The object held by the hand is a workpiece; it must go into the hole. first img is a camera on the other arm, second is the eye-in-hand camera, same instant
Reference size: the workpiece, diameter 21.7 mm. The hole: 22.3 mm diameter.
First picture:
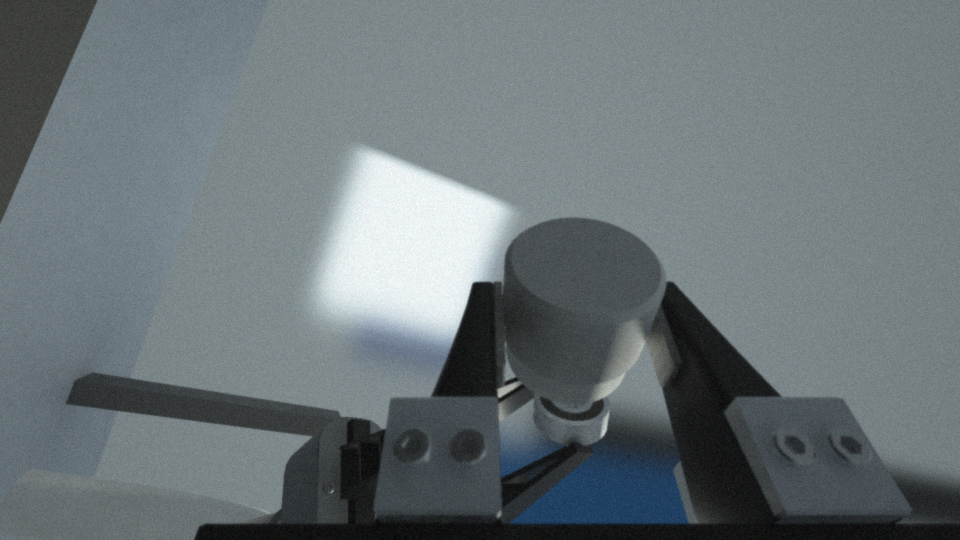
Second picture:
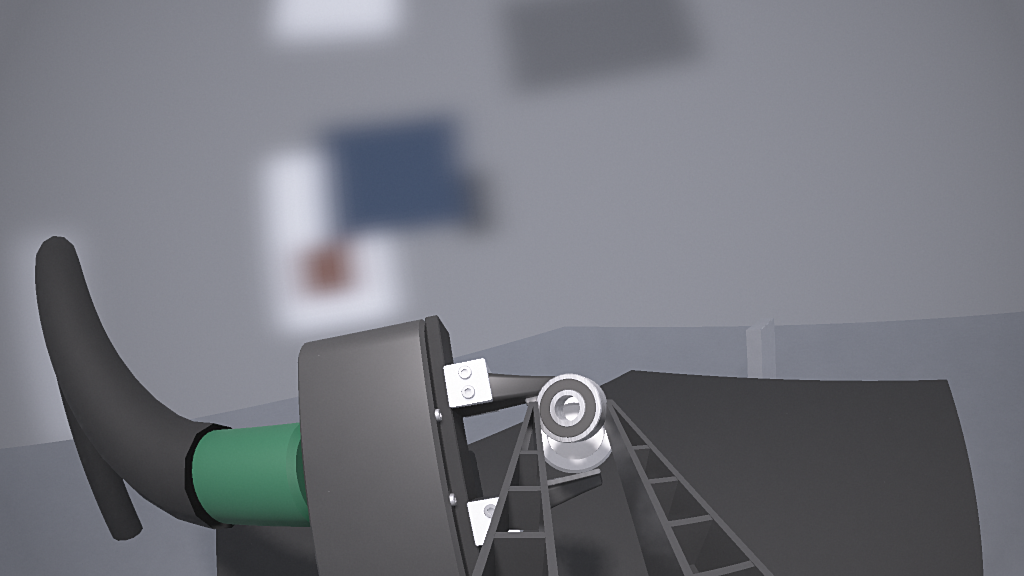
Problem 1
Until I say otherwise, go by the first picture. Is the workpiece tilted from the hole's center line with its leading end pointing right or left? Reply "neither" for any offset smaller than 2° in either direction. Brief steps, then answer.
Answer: Leading end at (571,399)
10 mm back along its center line: (568,425)
If it were straight, that would be at (566,416)
The difference has a component of 3.8 px right
At about 3.41 px/mm, that's 3.8 / 3.41 = 1.1 mm
Its tail end leans asin(1.1 / 10) = 6° that way, so its leading end points left
Final answer: Left
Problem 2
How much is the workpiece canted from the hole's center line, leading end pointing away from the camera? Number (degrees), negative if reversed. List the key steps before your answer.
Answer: Leading end at (571,399)
10 mm back along its center line: (568,425)
If it were straight, that would be at (566,416)
The difference has a component of 9.3 px closer to the camera
At about 2.94 px/mm, that's 9.3 / 2.94 = 3.2 mm
Its tail end leans asin(3.2 / 10) = 19° that way, so its leading end points farther from the camera
Final answer: +19
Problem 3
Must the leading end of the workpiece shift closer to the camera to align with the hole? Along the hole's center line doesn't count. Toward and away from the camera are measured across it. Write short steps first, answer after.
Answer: Leading end at (571,399), hole at (565,351)
Gap along the axis ≈ 24.0 mm
Pushed straight in, it lands at (584,347)
Its miss has a component of 8.1 px farther from the camera
Scale that way ≈ 3.06 px/mm
Offset = 8.1 / 3.06 = 2.6 mm
Final answer: Yes
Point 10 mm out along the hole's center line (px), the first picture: (560,374)
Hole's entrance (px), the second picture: (575,430)
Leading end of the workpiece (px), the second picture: (575,409)
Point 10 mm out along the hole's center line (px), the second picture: (575,428)
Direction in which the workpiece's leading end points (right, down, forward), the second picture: [0.45, 0.33, 0.83]
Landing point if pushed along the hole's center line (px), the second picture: (574,417)
